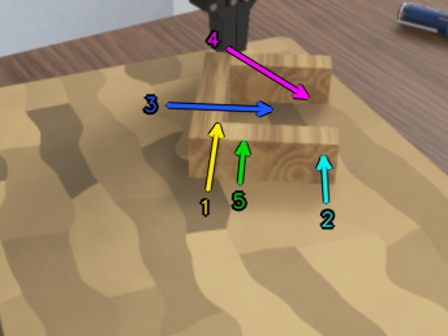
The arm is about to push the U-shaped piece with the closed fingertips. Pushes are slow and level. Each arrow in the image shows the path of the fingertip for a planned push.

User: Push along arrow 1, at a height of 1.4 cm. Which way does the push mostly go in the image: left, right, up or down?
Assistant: up

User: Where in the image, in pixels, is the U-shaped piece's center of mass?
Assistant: (248, 111)

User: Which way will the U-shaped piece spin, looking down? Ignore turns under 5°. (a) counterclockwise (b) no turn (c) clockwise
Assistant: c
